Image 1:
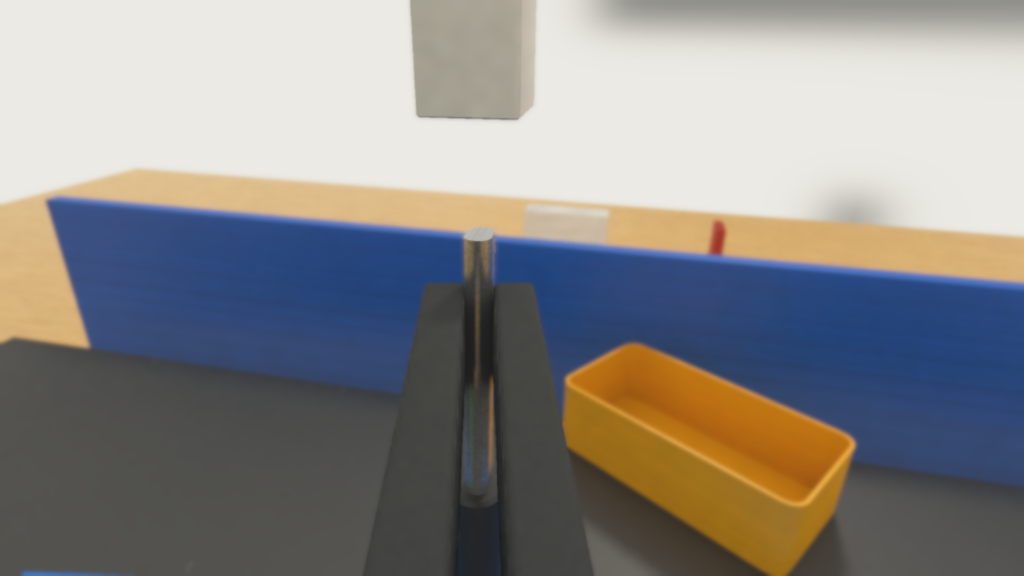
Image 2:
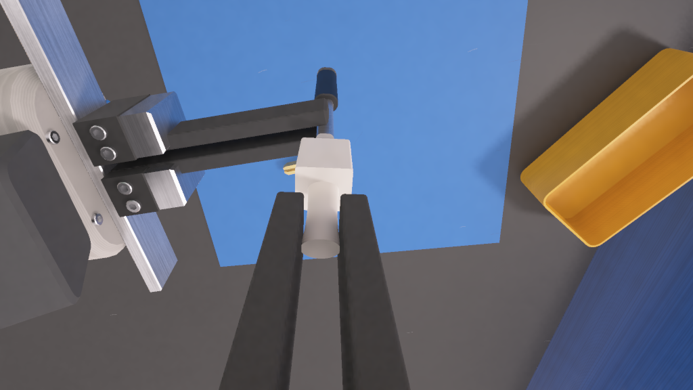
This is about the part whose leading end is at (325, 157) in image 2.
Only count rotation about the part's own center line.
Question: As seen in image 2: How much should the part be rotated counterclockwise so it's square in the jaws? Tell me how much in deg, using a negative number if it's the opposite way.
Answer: 0
